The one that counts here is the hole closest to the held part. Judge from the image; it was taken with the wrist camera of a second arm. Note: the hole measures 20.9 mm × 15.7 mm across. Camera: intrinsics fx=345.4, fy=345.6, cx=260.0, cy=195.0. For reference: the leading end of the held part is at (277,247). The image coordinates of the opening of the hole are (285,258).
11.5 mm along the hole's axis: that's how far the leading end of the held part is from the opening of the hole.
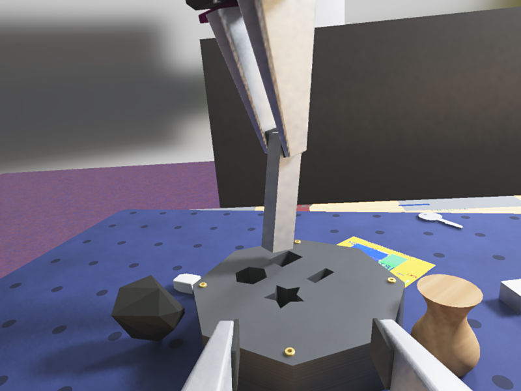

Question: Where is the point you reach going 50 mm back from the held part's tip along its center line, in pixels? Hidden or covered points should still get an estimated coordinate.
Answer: (282,179)
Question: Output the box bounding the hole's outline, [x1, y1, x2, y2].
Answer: [268, 250, 302, 267]
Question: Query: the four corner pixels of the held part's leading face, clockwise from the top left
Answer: (261,246), (281,242), (292,248), (272,252)
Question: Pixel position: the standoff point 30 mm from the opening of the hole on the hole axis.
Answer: (283,221)
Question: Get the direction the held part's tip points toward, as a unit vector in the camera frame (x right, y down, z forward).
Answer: [-0.06, 0.98, 0.20]
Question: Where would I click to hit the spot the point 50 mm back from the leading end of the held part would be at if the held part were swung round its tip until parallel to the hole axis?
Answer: (272,181)
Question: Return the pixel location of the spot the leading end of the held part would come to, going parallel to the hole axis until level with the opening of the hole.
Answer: (278,261)
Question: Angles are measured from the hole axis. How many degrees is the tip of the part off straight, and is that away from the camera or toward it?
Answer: 6°, toward the camera
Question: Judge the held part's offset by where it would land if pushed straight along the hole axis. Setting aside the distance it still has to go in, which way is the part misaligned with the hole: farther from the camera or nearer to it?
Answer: Nearer
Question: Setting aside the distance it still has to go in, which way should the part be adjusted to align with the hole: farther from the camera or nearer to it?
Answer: Farther
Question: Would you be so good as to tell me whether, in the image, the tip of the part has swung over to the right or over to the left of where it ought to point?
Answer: It has swung 8° over to the left.
